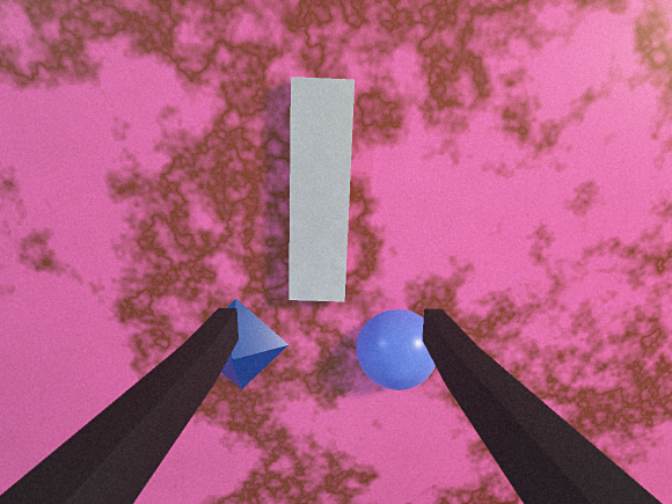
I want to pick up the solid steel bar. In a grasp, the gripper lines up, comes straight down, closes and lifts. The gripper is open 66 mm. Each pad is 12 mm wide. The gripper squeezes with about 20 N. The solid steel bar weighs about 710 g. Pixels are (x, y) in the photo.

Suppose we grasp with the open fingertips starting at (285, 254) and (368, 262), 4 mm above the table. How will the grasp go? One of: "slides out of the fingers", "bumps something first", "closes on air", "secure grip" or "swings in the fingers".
swings in the fingers
